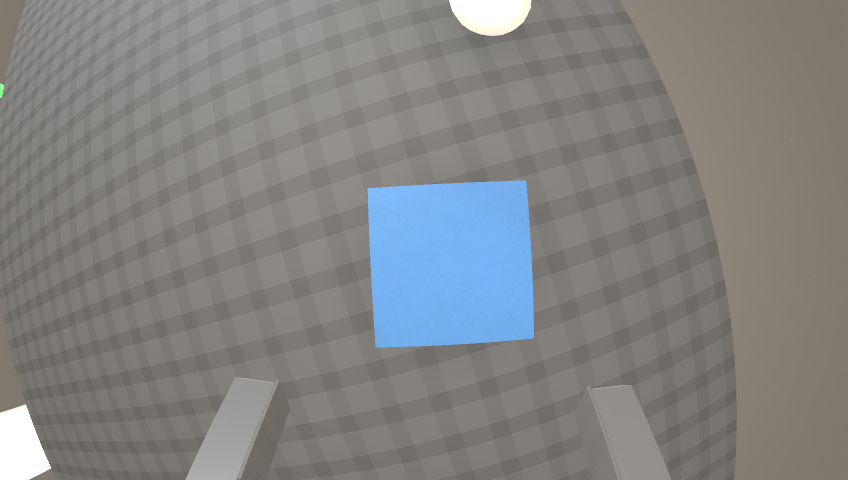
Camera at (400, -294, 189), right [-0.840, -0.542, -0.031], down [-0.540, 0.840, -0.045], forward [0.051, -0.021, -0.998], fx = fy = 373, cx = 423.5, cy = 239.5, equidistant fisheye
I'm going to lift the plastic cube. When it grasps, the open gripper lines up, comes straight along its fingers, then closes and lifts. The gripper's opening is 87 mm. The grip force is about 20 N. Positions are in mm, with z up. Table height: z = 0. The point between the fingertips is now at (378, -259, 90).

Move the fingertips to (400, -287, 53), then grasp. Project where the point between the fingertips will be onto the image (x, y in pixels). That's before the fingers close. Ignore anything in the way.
(425, 274)

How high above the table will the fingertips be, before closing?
53 mm

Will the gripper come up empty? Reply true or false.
false

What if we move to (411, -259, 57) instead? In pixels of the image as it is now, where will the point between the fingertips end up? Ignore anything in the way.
(356, 322)

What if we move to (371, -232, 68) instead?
(409, 448)

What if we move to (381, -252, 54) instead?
(418, 379)

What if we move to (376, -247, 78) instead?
(417, 422)

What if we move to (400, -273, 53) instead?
(403, 305)

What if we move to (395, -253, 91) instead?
(370, 393)

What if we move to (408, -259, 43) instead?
(370, 320)
